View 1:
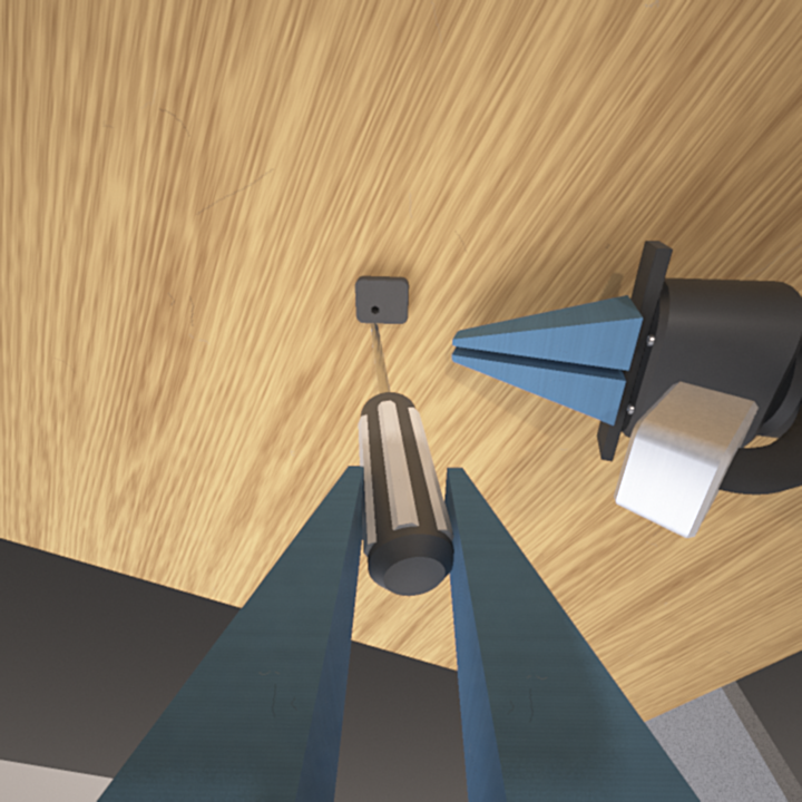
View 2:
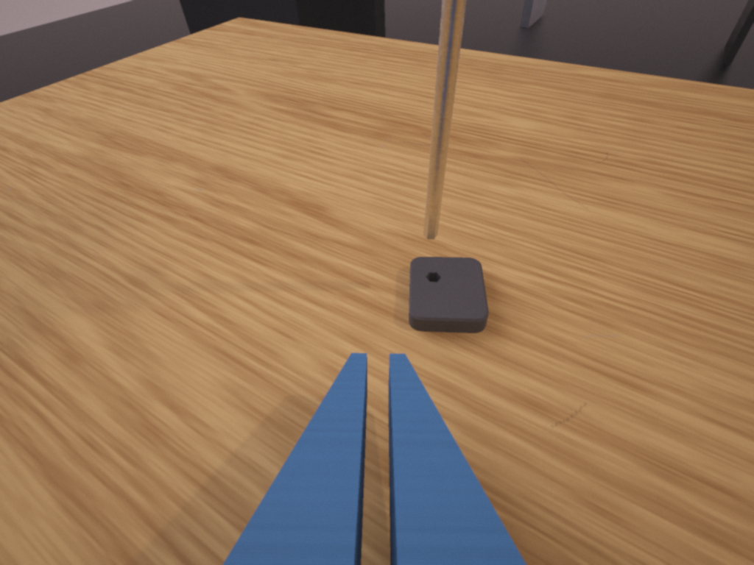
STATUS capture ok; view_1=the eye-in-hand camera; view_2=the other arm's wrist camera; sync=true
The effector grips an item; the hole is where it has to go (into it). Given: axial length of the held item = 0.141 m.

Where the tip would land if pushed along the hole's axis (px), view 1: (376, 313)
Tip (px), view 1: (374, 326)
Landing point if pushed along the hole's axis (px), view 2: (427, 278)
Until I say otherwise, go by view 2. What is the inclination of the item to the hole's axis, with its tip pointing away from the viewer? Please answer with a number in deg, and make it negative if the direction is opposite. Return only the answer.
7.6
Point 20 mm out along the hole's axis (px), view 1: (372, 323)
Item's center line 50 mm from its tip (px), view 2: (447, 67)
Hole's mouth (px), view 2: (433, 276)
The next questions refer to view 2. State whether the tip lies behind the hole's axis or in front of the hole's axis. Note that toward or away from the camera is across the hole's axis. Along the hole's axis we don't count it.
In front
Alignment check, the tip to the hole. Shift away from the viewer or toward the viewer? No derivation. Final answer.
Away
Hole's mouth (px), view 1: (375, 310)
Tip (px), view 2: (430, 235)
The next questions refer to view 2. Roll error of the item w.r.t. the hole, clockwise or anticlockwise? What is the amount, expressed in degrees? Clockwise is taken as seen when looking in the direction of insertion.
Anticlockwise, 1.1 degrees
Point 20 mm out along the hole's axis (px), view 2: (437, 230)
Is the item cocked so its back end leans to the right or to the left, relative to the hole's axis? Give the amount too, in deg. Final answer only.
Right, 1.4 degrees
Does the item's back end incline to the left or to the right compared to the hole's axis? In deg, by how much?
Right, 1.4 degrees
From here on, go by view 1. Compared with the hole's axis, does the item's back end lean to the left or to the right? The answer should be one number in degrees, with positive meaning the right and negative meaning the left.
7.3
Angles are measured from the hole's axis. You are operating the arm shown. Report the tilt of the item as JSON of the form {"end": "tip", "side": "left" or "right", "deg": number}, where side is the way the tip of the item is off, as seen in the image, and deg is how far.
{"end": "tip", "side": "left", "deg": 7.3}
